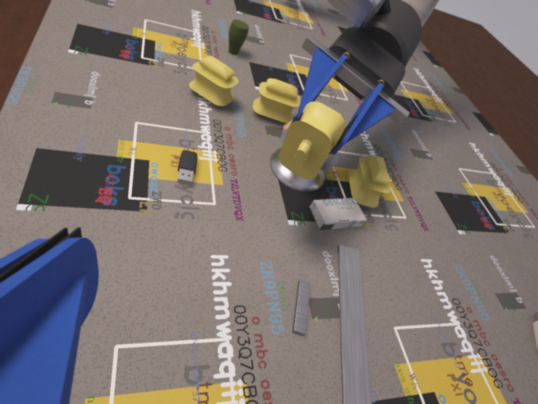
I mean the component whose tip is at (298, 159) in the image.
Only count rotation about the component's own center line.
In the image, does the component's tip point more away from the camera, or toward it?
toward

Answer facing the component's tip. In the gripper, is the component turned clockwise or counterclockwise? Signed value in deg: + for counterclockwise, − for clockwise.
11

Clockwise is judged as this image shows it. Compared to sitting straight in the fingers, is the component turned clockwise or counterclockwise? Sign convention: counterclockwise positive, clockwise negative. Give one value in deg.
11

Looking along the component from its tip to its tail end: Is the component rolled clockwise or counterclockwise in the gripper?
counterclockwise
